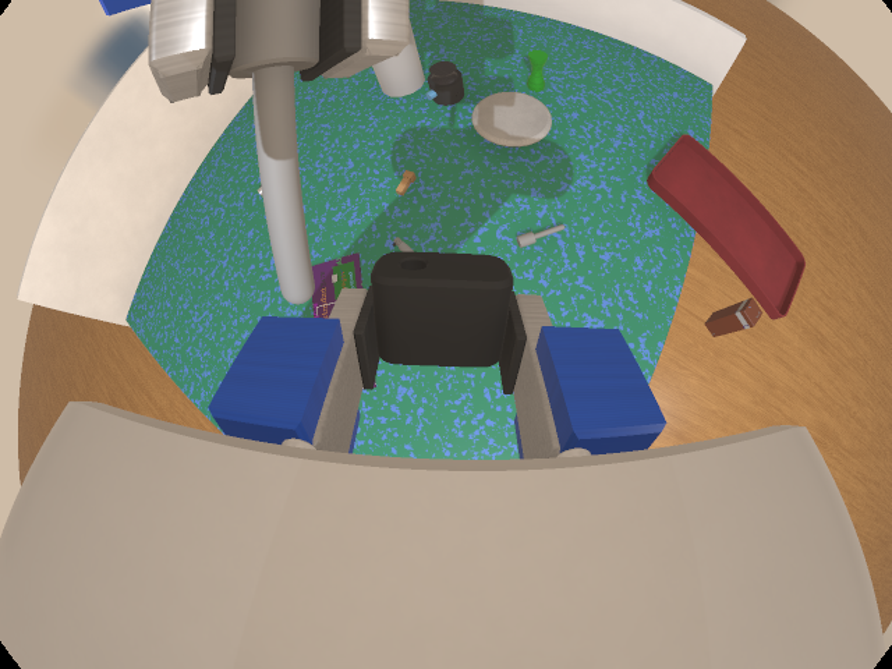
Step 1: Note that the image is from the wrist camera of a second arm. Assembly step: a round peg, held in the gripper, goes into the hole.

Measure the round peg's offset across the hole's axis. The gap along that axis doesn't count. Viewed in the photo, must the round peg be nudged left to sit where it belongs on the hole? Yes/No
No
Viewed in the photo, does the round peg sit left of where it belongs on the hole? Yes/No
Yes
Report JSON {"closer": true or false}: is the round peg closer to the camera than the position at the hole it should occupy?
{"closer": true}
